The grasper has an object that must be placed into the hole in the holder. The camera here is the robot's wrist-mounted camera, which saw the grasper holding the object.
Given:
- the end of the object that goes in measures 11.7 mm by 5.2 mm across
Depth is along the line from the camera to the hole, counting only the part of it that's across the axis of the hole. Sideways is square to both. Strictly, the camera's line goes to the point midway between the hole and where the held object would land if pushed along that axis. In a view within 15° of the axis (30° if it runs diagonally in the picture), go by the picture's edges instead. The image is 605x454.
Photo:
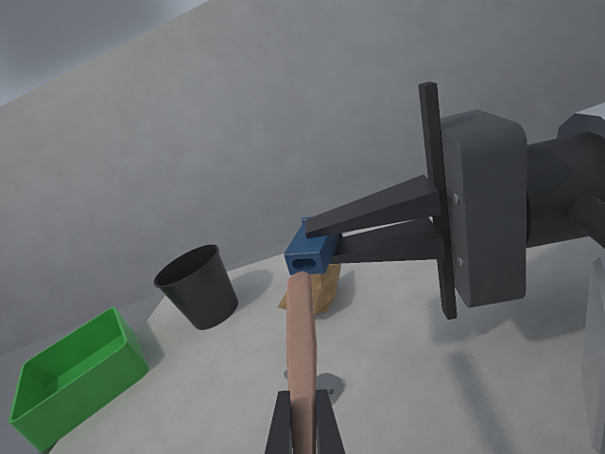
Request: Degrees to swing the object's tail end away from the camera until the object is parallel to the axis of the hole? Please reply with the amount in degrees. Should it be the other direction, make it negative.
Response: +9
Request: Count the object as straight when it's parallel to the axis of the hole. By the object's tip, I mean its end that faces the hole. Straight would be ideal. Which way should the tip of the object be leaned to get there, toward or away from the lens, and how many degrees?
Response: Toward the lens, 9°
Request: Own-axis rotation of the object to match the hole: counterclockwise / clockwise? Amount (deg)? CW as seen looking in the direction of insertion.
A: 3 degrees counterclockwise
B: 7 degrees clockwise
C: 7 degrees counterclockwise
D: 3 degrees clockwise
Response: B
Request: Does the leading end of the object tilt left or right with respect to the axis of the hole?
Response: left
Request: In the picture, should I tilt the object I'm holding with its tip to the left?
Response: No
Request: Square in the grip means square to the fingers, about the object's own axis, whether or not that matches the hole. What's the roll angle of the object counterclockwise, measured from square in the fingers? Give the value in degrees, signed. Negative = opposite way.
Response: +20
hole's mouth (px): [304, 264]
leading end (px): [299, 275]
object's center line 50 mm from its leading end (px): [301, 354]
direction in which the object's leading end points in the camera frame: [-0.03, -0.45, 0.89]
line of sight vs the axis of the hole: 38 degrees
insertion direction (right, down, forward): [0.28, -0.46, 0.84]
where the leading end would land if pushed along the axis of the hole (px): [304, 264]
